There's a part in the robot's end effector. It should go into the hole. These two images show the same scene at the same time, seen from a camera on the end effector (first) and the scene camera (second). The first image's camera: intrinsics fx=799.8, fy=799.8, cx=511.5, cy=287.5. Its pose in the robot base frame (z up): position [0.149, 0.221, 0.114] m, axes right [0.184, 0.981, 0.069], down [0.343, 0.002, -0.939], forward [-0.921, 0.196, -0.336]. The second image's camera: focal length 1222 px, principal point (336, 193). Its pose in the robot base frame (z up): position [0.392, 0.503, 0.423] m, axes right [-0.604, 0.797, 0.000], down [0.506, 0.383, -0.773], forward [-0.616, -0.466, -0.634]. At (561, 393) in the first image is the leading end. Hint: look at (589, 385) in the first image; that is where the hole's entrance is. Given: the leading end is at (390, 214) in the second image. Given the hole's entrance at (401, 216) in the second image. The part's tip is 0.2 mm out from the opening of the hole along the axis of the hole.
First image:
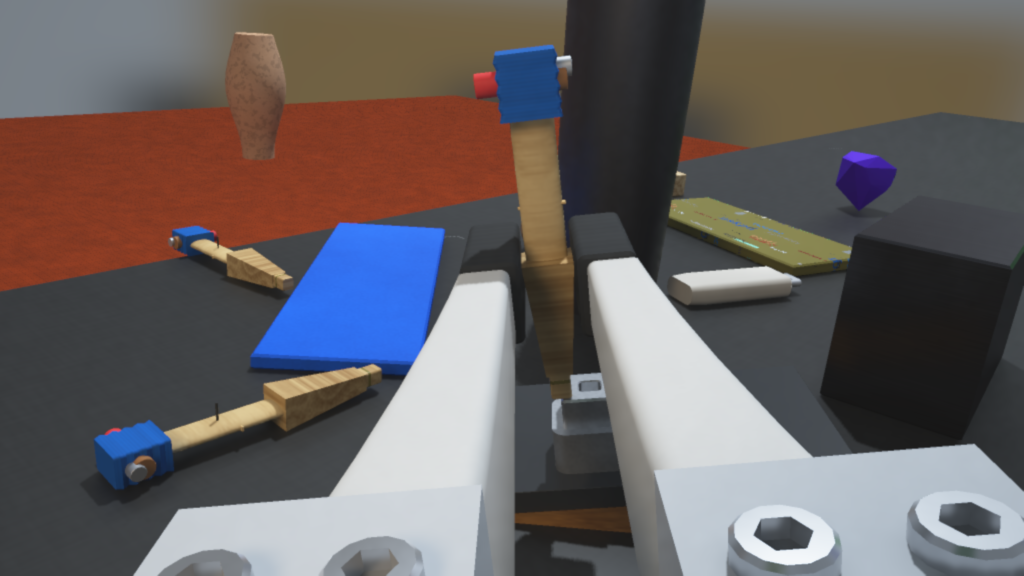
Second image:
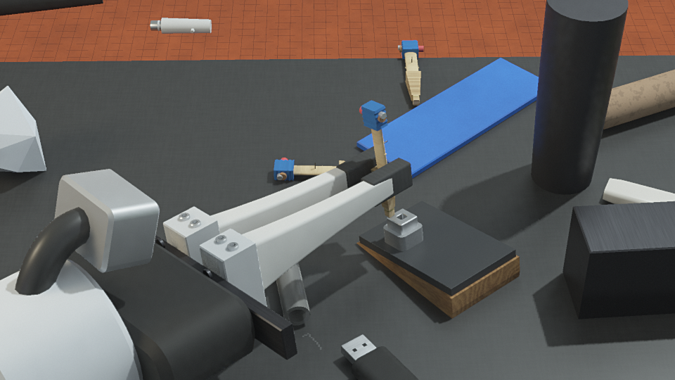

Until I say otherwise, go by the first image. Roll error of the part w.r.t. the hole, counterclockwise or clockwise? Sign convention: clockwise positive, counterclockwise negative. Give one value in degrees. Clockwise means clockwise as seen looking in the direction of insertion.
-2

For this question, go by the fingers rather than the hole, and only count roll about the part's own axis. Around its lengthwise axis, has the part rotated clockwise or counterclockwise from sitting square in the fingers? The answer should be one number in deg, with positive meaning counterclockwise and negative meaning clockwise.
0

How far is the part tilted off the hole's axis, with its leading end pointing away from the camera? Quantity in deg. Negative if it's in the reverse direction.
3

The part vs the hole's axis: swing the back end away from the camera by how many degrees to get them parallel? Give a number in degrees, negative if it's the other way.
3

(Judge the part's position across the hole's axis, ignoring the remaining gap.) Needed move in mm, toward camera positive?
-3 mm

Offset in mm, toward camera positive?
3 mm
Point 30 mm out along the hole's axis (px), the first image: (576, 225)
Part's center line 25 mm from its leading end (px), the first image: (547, 262)
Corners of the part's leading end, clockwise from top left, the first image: (551, 389), (571, 387), (572, 398), (551, 400)
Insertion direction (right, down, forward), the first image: [0.10, 0.94, 0.33]
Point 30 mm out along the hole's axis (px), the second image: (396, 161)
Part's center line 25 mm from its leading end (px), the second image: (382, 170)
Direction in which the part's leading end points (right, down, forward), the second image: [0.15, 0.83, 0.54]
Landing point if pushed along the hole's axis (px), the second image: (390, 215)
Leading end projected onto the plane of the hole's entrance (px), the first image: (561, 395)

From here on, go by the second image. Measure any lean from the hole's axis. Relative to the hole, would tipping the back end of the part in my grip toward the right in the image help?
Yes

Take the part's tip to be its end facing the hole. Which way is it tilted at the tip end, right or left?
right

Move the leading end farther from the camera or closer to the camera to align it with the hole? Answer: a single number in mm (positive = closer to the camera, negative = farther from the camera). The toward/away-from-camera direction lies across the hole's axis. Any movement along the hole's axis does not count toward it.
2

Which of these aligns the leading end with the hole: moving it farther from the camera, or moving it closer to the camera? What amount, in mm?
2 mm closer
